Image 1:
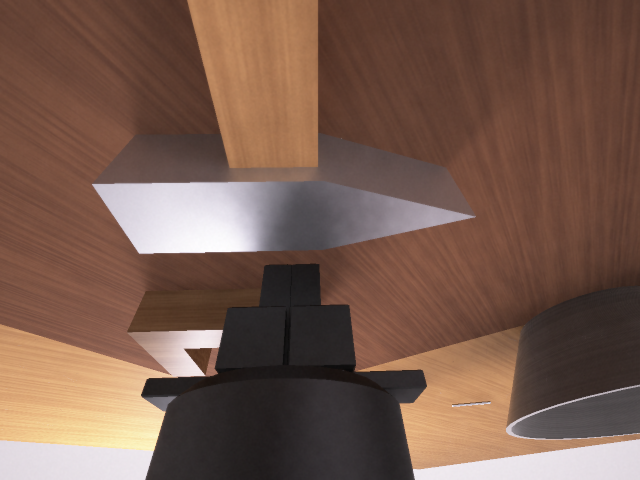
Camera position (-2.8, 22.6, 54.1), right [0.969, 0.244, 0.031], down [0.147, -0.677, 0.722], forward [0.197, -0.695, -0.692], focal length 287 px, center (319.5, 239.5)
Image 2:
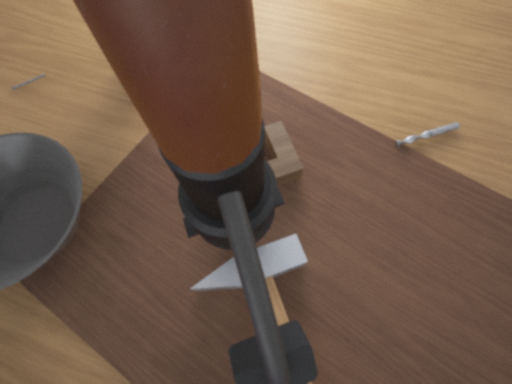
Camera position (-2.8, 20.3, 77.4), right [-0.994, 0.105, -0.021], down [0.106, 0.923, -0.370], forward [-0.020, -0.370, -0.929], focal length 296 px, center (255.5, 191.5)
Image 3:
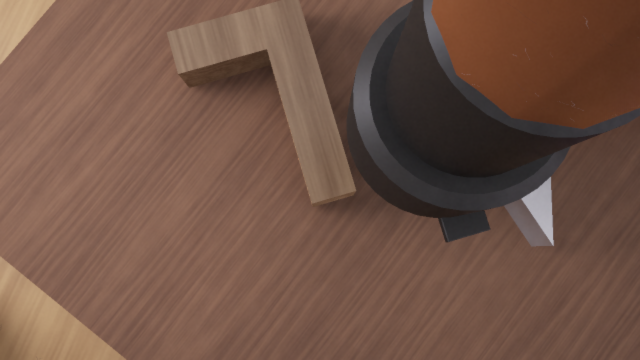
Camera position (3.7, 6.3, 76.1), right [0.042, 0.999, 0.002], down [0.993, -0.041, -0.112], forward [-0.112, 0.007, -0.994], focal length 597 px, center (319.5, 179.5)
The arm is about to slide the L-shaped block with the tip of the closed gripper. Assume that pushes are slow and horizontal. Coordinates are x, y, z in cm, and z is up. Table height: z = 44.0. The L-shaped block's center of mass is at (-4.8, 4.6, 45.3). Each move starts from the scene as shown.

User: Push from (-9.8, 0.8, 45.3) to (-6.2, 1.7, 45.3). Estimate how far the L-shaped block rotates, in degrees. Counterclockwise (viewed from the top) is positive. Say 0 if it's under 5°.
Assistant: 13

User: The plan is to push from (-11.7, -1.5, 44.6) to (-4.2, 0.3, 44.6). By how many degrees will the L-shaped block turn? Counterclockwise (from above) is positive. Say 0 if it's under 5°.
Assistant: 32

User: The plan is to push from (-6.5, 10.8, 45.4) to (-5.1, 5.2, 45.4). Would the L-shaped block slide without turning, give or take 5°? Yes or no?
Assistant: Yes

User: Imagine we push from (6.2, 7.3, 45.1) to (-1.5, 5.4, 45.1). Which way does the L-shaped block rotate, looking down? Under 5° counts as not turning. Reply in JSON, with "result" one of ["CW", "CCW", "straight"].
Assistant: {"result": "straight"}

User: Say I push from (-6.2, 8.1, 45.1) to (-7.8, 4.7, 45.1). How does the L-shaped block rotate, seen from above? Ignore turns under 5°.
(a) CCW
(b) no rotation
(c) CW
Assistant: a
